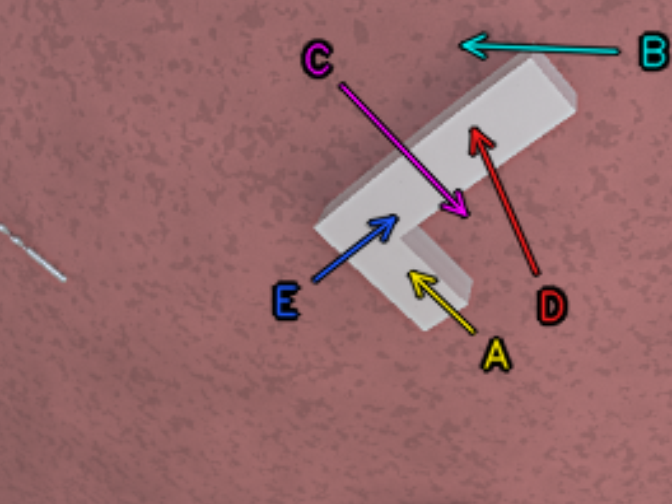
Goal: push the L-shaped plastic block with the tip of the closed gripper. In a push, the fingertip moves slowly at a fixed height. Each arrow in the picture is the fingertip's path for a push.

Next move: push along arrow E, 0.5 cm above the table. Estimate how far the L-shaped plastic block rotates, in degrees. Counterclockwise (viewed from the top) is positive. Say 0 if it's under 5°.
0

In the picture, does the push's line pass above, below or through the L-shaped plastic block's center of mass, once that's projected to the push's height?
Through it

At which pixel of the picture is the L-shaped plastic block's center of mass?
(431, 194)

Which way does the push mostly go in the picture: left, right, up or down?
right

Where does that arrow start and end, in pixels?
From (315, 279) to (393, 218)
